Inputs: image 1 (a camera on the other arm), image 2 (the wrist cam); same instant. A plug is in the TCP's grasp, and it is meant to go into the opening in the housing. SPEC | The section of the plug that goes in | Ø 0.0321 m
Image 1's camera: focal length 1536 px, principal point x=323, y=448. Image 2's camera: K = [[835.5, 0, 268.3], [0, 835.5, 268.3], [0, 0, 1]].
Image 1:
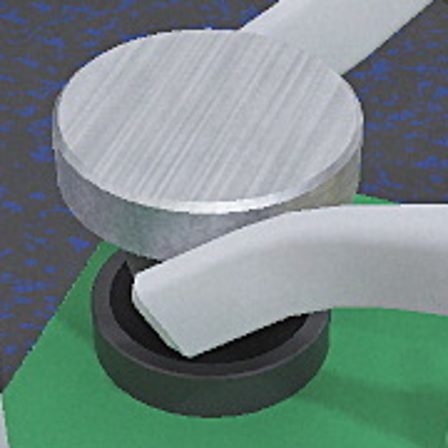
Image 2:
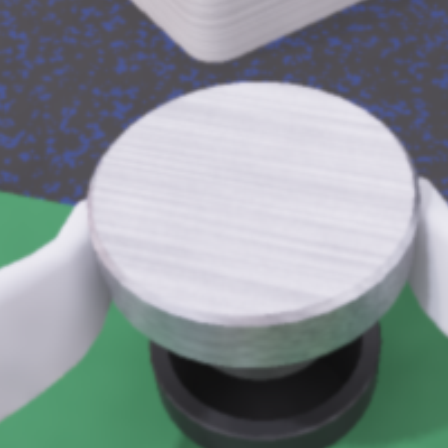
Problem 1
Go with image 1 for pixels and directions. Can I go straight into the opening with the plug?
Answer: Yes. It's lined up and straight, so push it straight in.
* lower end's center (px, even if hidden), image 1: x=211, y=268
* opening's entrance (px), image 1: x=211, y=293
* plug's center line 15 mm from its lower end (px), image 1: x=209, y=192
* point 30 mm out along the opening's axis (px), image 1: x=208, y=139
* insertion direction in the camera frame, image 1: [-0.04, 0.68, 0.73]
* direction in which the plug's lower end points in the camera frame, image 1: [-0.04, 0.68, 0.73]
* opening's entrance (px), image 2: x=264, y=333
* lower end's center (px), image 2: x=261, y=314
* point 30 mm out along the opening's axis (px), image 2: x=256, y=211
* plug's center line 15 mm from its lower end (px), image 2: x=257, y=255
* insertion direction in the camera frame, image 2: [0.03, 0.63, 0.78]
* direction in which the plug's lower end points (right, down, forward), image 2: [0.03, 0.63, 0.78]
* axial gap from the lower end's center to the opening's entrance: 0.005 m
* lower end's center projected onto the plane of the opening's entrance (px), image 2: x=262, y=333
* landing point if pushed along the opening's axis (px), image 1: x=211, y=294
